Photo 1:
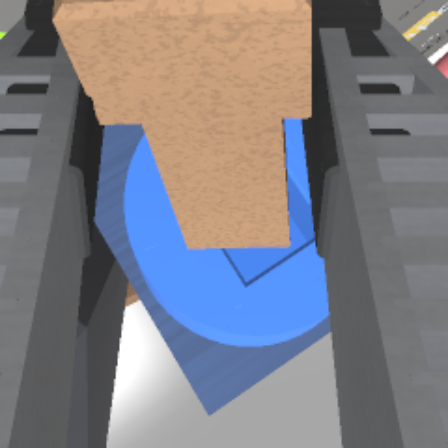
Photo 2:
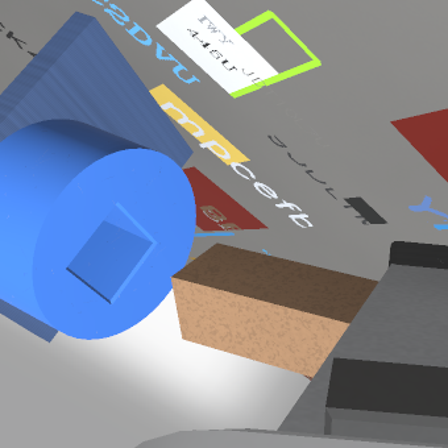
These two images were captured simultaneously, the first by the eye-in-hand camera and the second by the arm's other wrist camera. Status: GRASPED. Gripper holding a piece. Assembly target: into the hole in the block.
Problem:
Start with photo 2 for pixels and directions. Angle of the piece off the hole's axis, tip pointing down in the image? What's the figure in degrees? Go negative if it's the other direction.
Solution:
+9
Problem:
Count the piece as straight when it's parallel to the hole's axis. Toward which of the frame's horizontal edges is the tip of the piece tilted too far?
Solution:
Toward the bottom edge
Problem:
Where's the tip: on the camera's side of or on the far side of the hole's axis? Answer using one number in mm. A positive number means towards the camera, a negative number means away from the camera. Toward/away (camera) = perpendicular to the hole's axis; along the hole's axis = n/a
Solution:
+6.3
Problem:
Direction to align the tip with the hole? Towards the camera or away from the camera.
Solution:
Away
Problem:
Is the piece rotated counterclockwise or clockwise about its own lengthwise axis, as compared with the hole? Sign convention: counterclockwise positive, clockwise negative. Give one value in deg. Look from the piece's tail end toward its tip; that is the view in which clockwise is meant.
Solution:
-32
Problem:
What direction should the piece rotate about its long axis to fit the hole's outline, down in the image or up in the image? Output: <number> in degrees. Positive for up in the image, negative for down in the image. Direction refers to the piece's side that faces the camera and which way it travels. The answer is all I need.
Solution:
-32
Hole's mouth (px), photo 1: (259, 214)
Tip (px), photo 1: (238, 198)
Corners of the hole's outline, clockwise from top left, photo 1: (194, 199), (272, 149), (326, 228), (246, 282)
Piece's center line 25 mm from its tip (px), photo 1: (226, 136)
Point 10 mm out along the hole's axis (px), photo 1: (263, 202)
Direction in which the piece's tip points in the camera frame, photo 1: [0.10, 0.51, 0.86]
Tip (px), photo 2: (199, 290)
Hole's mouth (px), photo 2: (114, 255)
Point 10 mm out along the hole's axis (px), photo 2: (145, 269)
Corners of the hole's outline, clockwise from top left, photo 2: (117, 205), (154, 243), (112, 301), (69, 267)
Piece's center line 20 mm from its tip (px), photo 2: (279, 311)
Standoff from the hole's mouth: 30.7 mm
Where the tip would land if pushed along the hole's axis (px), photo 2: (99, 242)
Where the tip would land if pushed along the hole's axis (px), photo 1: (232, 234)
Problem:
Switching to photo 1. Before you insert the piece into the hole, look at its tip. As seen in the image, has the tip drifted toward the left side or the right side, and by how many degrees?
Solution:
The right side, 6 degrees
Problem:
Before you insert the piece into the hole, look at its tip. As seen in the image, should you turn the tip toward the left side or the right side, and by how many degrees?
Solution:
The left side, 6 degrees
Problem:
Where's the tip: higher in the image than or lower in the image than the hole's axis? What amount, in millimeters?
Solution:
3.7 mm lower
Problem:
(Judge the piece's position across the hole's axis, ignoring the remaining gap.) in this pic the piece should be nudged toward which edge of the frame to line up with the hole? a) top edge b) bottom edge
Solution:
a
